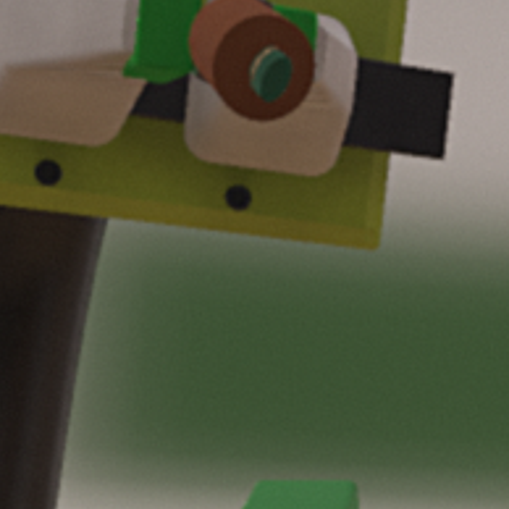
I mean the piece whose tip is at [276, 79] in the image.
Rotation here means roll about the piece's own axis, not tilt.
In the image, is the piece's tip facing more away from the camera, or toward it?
Toward
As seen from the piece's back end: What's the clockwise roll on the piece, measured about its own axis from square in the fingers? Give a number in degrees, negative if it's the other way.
-18.5
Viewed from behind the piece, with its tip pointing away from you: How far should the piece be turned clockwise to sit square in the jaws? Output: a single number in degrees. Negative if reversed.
18.5
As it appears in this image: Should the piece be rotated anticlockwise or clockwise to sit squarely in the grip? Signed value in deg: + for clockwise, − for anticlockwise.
-18.5
